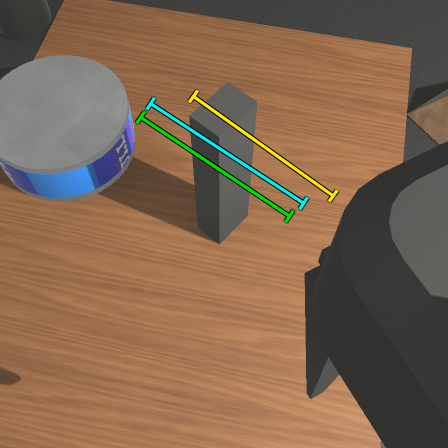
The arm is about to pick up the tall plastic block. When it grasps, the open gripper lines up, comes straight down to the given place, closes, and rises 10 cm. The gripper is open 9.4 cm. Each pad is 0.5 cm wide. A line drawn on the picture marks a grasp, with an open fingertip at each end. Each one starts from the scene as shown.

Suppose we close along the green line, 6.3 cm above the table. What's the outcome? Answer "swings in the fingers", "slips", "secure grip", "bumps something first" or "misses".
secure grip

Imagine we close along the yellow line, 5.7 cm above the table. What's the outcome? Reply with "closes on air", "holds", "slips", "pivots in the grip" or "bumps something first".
closes on air
